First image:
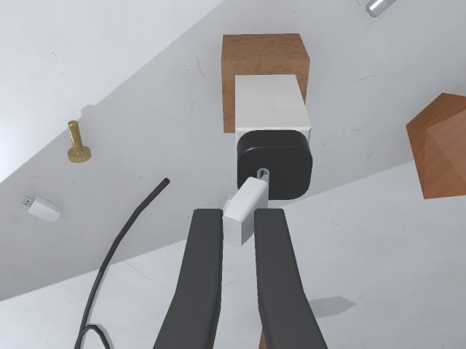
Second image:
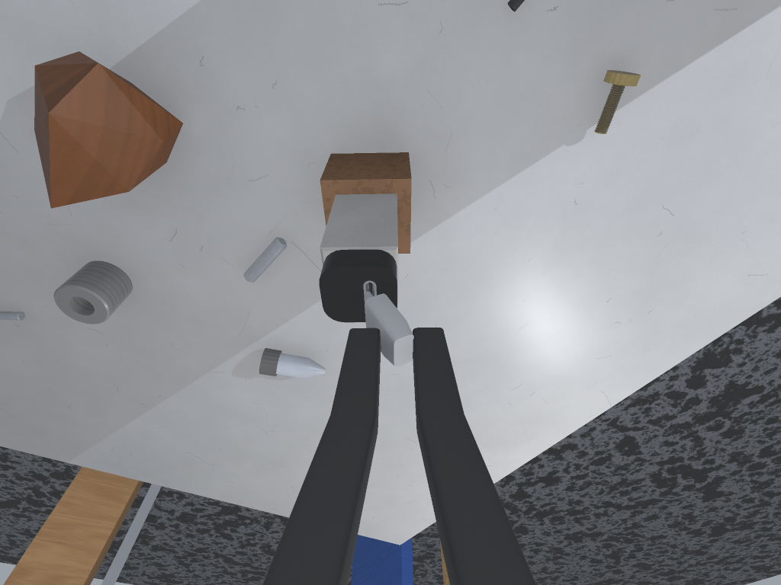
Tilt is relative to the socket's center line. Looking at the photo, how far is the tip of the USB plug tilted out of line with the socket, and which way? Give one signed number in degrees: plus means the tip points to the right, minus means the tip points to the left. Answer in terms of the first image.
26.4°
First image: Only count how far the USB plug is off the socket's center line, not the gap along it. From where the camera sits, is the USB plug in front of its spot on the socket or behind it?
in front
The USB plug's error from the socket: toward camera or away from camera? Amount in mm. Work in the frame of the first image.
Toward camera, 1 mm.
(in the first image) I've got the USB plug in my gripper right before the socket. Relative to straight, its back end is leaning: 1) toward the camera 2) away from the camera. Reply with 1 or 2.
1
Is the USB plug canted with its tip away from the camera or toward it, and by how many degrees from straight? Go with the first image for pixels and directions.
Tip away from the camera, 4.2°
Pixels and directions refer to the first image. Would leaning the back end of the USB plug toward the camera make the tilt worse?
Yes
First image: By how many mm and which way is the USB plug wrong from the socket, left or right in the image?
1 mm right
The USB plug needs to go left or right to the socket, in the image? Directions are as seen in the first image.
Left
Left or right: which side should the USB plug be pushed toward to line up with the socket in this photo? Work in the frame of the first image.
left
